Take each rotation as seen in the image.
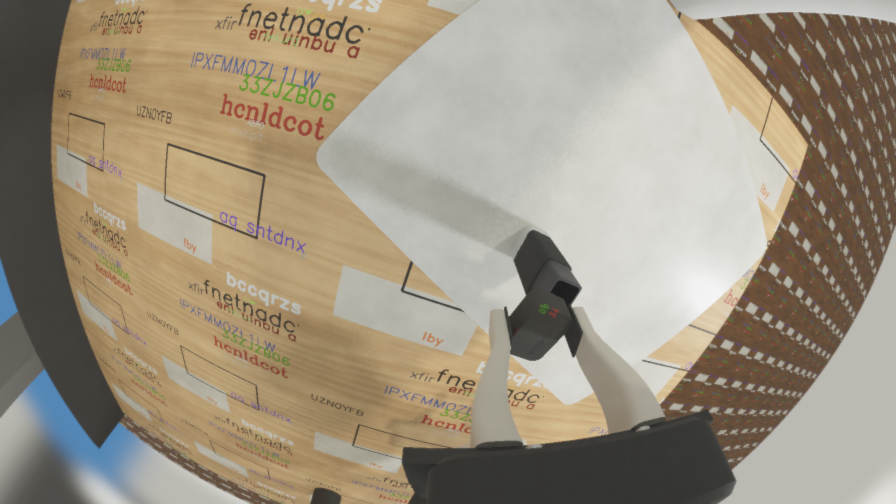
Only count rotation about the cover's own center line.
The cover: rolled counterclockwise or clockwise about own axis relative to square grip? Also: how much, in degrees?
28° clockwise
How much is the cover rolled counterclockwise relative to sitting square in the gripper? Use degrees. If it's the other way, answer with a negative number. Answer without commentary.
-28
